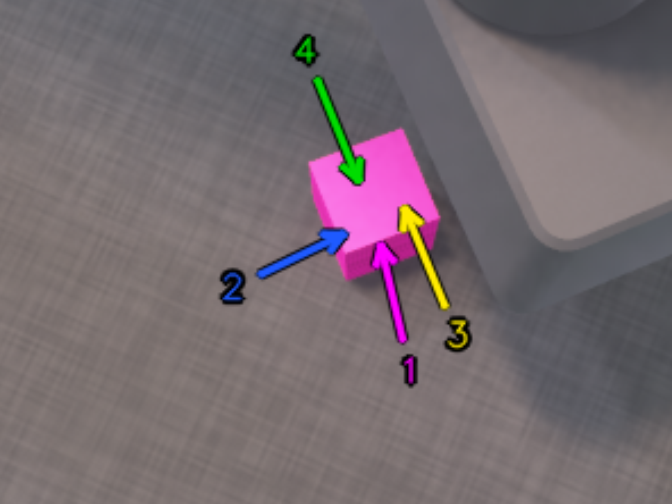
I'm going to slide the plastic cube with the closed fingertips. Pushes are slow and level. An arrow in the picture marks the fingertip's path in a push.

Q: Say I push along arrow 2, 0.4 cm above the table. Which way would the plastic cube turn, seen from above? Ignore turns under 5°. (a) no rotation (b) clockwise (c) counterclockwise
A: a
